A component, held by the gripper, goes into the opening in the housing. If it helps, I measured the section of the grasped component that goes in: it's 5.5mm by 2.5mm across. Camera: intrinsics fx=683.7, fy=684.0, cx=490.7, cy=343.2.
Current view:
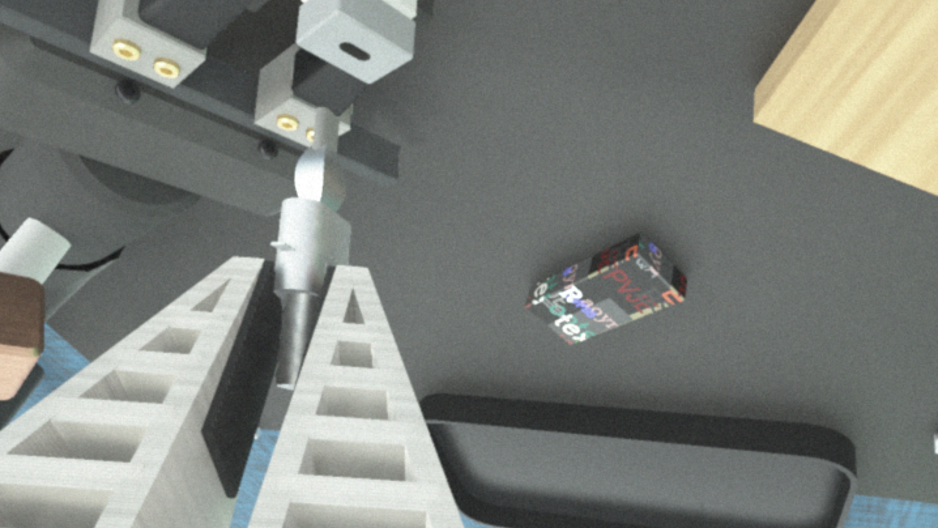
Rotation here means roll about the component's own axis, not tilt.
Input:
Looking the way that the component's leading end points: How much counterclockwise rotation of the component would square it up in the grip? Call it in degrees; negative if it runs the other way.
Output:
-20

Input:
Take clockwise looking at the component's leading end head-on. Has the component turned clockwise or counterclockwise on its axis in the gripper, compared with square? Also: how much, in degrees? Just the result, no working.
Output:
20° clockwise
